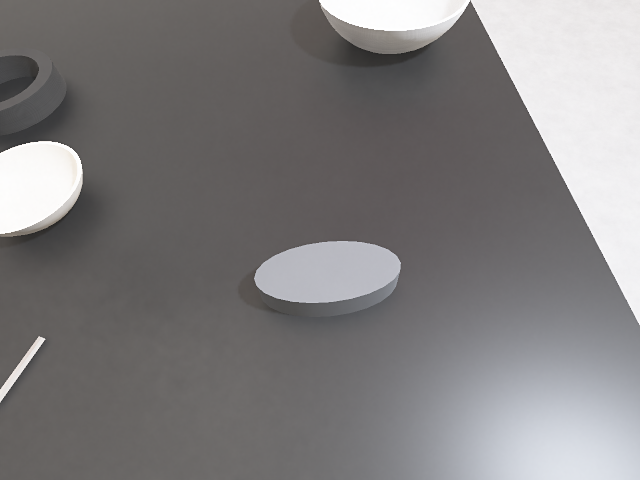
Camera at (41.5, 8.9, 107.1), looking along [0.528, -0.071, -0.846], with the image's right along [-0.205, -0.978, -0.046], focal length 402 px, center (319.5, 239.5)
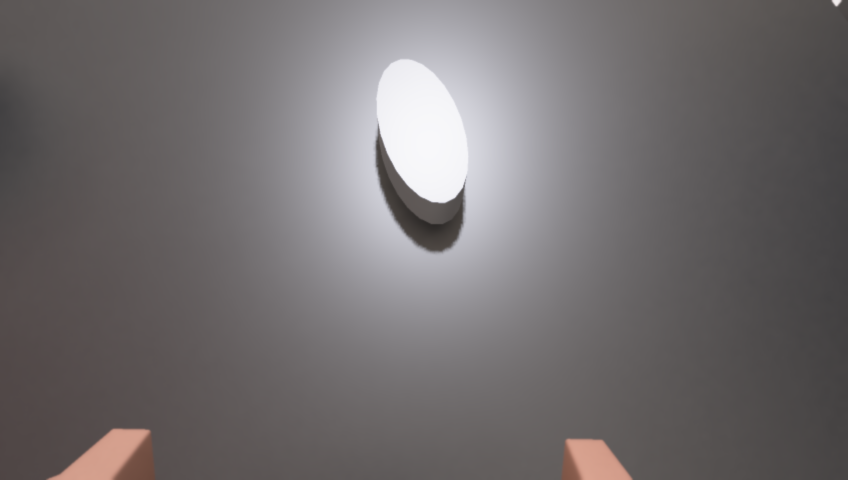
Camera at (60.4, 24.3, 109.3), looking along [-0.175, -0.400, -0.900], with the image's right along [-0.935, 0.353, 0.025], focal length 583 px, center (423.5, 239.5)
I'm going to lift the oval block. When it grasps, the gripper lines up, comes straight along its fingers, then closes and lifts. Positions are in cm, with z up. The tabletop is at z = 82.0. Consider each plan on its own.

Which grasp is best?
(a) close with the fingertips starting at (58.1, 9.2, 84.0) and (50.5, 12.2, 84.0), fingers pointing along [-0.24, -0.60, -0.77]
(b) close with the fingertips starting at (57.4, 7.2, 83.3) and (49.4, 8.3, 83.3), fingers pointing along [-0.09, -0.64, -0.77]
(b)

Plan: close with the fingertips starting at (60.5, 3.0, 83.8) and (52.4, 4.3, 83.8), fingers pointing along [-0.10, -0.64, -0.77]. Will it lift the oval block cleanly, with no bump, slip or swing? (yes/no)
no

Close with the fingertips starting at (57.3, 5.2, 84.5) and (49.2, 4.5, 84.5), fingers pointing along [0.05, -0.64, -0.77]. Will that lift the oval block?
Yes
